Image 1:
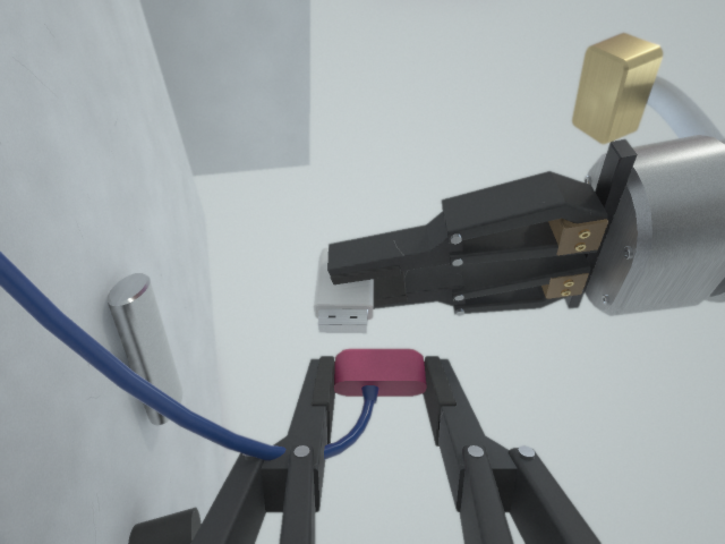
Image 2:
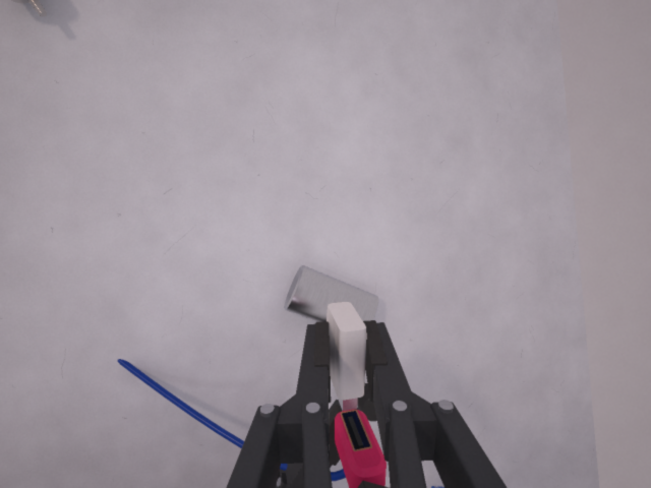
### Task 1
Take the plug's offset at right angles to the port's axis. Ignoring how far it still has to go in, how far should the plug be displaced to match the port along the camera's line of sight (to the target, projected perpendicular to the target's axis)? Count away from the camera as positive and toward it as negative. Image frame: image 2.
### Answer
-11 mm

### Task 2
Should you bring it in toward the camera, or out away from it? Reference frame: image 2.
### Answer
In toward the camera

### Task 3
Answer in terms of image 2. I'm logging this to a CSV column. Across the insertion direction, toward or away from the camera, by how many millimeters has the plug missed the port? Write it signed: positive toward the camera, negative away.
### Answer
-11

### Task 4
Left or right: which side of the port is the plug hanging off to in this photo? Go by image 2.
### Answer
left

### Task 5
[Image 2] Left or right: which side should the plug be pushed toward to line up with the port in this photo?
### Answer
right

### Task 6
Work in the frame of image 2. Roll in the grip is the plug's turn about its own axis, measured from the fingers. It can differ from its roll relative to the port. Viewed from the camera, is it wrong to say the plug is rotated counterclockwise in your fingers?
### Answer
No

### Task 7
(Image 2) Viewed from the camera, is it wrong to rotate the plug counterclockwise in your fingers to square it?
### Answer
Yes

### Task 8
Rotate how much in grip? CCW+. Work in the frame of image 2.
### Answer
-13°
